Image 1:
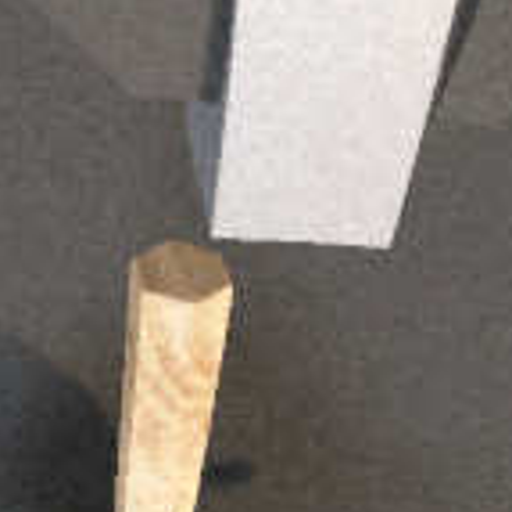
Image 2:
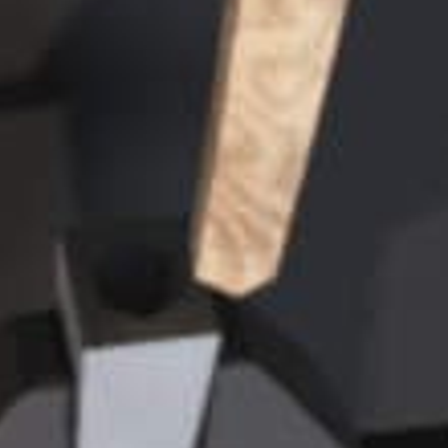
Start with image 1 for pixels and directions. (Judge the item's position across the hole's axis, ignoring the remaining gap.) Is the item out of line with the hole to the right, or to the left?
left

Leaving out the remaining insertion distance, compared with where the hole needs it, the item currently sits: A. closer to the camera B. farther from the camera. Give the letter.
A
